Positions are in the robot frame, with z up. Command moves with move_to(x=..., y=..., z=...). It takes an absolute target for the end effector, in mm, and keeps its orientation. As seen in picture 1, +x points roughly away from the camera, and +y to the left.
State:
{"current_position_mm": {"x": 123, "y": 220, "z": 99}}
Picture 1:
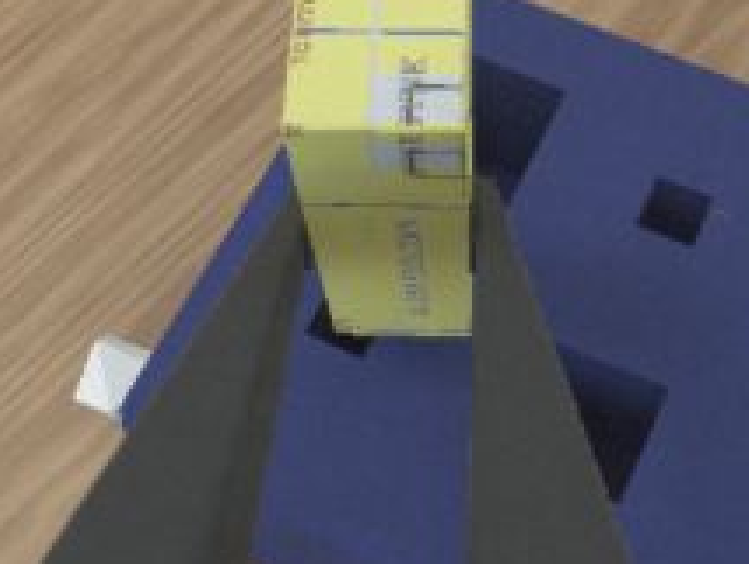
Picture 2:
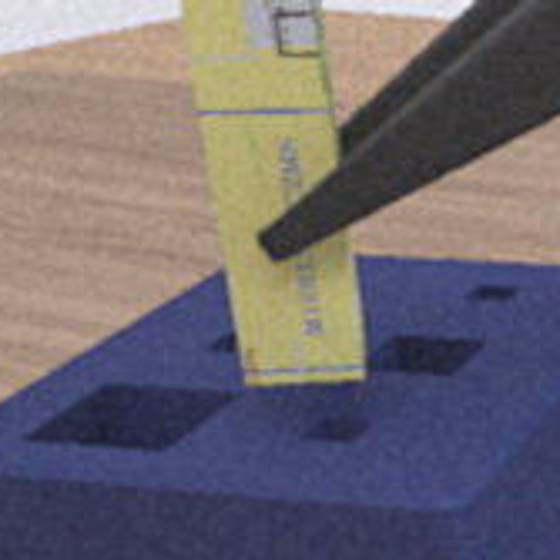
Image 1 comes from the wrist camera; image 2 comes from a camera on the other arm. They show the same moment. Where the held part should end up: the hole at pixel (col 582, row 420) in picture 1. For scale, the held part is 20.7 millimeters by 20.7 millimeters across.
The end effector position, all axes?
{"x": 123, "y": 220, "z": 99}
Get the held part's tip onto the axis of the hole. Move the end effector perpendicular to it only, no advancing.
move_to(x=105, y=190, z=99)
